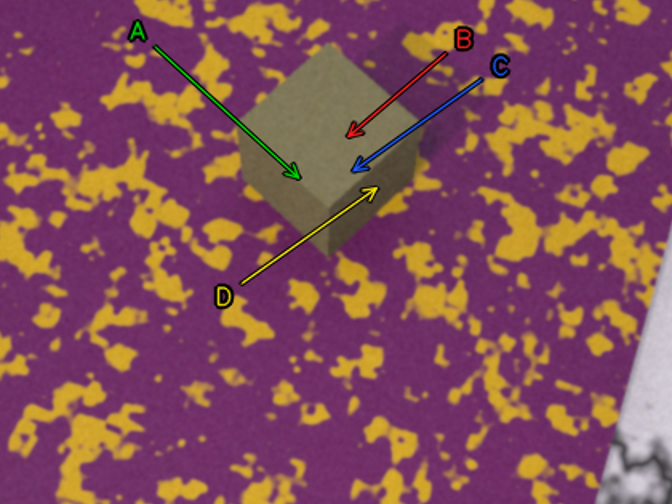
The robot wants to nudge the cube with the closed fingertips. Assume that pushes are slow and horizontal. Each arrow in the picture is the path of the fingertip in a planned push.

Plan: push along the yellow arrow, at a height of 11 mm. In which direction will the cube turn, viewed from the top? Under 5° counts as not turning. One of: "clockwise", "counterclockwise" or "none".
counterclockwise
